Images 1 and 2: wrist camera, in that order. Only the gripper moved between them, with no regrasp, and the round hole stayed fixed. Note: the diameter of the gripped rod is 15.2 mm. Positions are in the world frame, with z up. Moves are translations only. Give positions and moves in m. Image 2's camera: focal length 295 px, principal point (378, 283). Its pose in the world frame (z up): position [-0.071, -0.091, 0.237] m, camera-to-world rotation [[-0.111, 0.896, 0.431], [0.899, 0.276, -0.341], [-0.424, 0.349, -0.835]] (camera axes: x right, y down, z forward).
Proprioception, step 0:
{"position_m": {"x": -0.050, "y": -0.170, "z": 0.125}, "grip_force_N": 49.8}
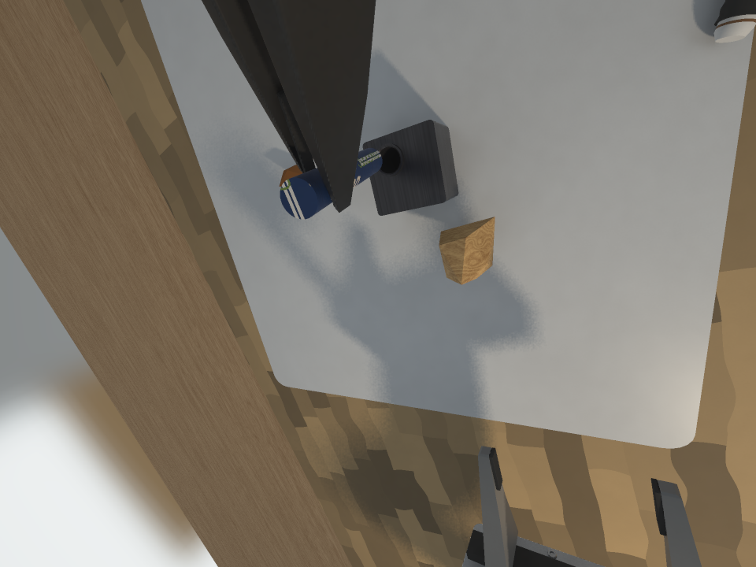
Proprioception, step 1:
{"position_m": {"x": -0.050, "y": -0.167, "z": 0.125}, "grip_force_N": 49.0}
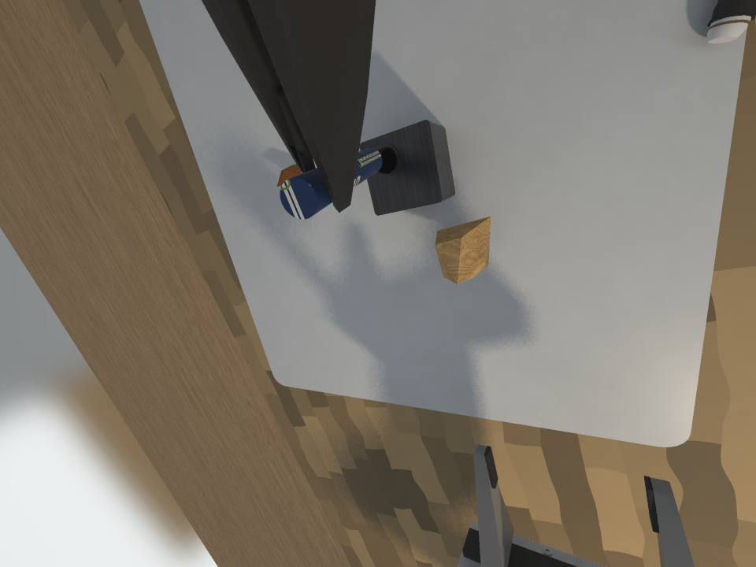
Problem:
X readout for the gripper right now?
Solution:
-0.050

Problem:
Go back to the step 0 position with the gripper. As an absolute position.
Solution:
{"x": -0.050, "y": -0.170, "z": 0.125}
